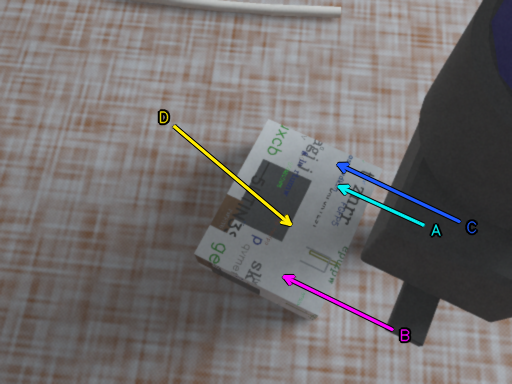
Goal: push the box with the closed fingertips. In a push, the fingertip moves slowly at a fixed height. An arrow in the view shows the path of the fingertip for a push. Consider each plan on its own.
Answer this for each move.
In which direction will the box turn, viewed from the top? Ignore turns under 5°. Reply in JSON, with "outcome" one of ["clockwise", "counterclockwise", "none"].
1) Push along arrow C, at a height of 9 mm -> {"outcome": "counterclockwise"}
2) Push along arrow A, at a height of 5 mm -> {"outcome": "counterclockwise"}
